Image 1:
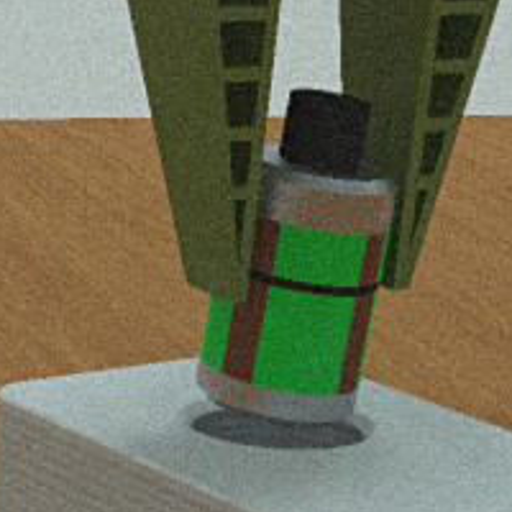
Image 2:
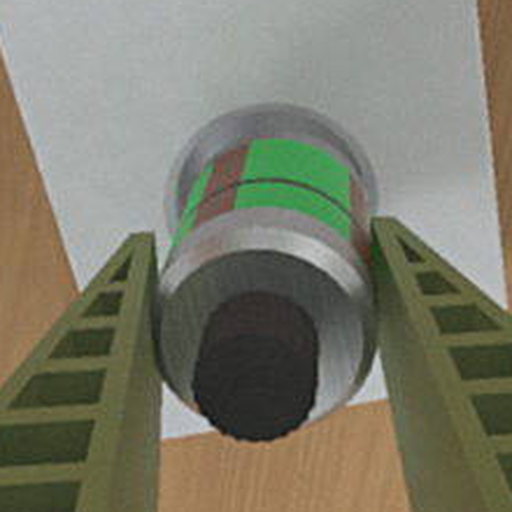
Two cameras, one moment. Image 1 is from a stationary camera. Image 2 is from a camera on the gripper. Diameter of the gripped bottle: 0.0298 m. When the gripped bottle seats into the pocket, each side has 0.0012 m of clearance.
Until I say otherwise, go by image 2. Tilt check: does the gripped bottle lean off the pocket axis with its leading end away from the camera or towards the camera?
away

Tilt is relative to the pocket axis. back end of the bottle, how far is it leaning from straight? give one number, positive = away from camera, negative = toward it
-6°

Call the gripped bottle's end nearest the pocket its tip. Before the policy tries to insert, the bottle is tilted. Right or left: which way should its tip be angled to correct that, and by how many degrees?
Left, 5 degrees

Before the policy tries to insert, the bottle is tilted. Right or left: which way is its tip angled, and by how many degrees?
Right, 5 degrees
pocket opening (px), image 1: [277, 420]
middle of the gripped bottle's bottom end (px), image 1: [272, 403]
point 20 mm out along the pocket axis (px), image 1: [282, 316]
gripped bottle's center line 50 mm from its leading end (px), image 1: [321, 145]
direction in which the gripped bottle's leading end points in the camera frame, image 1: [-0.15, 0.97, 0.18]
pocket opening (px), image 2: [270, 205]
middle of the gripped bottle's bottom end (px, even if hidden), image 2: [279, 214]
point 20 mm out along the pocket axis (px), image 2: [277, 260]
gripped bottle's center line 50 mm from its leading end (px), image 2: [259, 353]
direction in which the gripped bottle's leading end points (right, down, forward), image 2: [0.07, -0.42, 0.90]
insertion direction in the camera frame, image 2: [-0.04, -0.50, 0.87]
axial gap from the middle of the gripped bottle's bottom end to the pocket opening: 3.5 mm
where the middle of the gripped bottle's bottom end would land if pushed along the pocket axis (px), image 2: [278, 205]
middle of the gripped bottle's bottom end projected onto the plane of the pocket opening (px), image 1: [271, 421]

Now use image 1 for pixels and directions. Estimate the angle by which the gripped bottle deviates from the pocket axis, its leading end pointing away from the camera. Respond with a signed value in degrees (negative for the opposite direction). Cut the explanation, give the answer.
1
